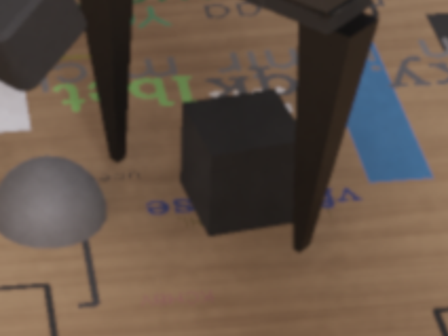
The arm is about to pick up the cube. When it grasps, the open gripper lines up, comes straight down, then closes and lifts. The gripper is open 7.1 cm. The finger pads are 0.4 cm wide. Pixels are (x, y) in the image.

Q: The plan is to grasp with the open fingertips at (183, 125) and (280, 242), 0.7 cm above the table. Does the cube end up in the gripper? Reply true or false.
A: true
